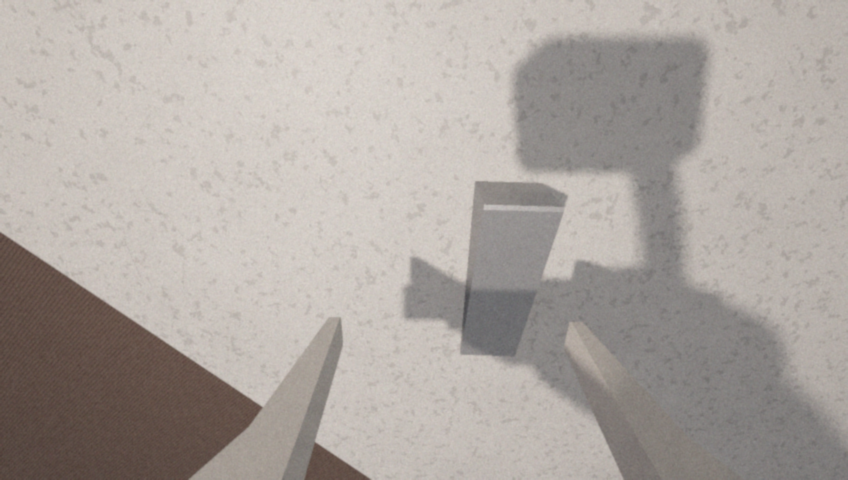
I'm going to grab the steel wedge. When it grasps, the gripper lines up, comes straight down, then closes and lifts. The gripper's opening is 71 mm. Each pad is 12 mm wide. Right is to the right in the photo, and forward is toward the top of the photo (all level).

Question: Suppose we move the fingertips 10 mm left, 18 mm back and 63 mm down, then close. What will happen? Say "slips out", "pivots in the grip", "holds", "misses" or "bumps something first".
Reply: bumps something first
